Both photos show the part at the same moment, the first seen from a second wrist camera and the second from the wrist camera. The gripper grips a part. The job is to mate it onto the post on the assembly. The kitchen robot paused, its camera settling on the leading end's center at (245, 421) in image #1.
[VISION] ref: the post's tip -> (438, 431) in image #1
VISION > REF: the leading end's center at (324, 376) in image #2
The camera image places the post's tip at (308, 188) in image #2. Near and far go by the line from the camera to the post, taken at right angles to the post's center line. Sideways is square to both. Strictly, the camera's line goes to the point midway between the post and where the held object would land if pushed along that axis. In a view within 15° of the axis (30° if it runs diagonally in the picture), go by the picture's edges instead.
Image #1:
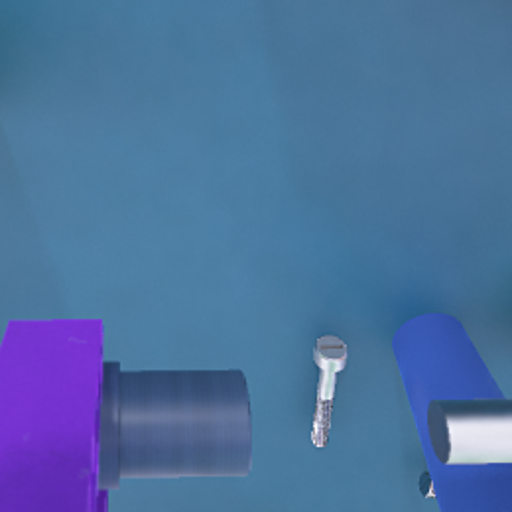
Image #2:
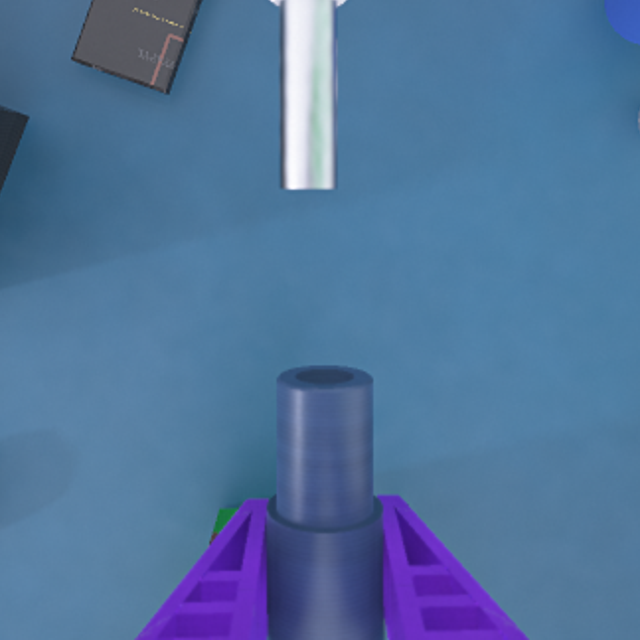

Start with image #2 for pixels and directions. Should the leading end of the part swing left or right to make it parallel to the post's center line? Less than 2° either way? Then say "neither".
neither

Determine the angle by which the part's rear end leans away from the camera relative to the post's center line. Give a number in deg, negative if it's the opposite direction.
0.0

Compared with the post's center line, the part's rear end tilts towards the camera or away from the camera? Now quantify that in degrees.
0.0°

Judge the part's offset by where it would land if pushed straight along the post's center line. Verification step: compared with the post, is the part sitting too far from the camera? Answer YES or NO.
YES

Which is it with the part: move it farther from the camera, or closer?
Move it closer to the camera, 2.8 mm.
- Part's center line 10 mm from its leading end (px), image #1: (157, 422)
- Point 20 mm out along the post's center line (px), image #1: (258, 433)
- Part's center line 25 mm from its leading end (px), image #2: (325, 603)
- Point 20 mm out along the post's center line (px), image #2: (308, 374)
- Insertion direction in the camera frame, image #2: [0.00, -1.00, 0.02]
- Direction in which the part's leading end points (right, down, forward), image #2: [0.00, -1.00, 0.02]
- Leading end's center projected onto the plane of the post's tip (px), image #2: (324, 188)
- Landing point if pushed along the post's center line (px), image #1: (426, 418)

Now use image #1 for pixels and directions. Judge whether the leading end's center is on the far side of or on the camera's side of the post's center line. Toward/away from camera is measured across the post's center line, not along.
Far side

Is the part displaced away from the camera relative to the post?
Yes
